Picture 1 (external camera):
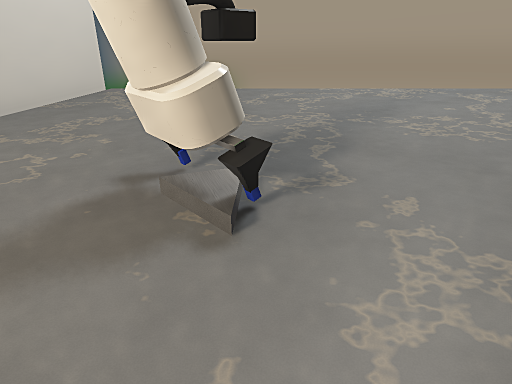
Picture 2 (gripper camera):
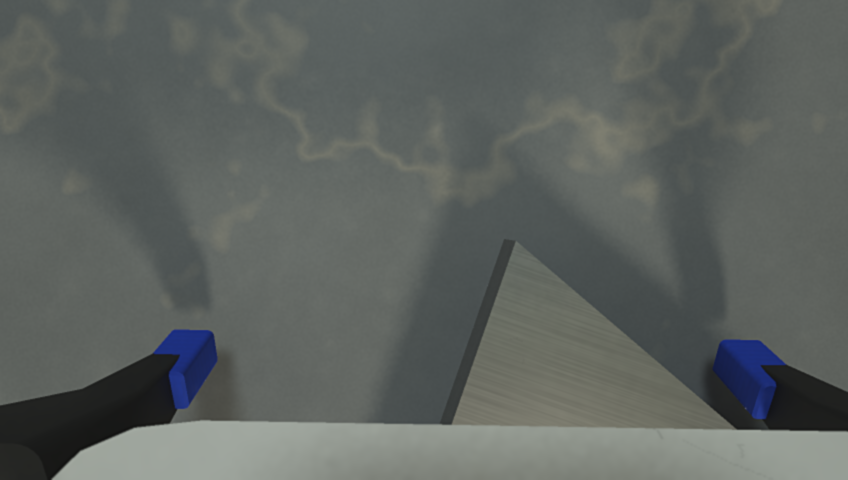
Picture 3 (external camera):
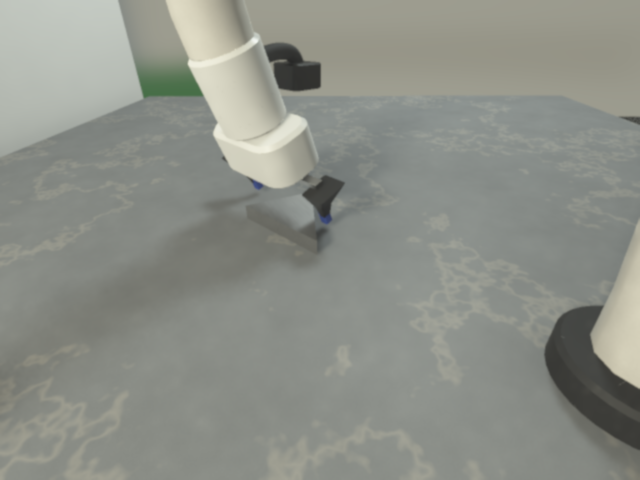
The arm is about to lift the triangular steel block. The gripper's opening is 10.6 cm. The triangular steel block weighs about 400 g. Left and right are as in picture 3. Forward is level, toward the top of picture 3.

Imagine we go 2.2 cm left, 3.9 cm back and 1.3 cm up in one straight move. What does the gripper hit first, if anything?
The triangular steel block
